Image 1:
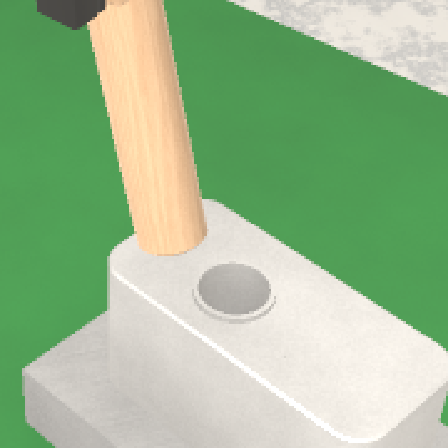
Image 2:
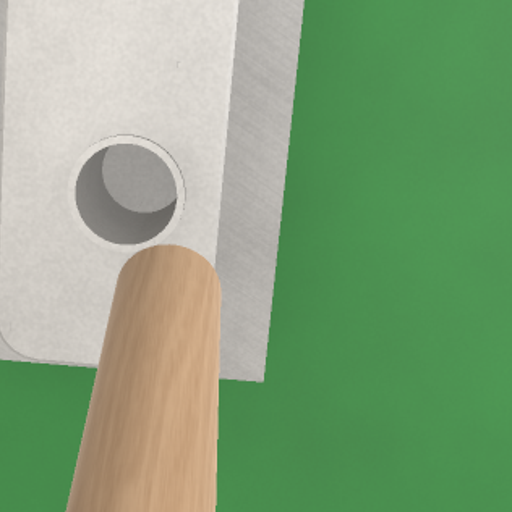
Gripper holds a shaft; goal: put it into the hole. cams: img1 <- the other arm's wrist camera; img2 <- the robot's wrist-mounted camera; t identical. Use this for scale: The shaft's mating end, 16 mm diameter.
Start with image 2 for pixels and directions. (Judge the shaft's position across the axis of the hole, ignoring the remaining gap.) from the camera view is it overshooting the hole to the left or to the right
to the right

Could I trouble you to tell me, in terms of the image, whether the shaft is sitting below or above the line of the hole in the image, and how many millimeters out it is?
Below, 12.6 mm

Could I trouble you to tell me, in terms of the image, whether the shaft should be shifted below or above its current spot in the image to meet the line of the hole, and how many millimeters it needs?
Above, 12.6 mm

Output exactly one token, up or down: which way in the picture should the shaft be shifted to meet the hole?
up

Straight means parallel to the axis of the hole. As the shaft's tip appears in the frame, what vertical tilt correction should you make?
Tip tilted down

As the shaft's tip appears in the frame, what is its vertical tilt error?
Tip tilted up

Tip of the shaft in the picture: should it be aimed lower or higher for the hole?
lower
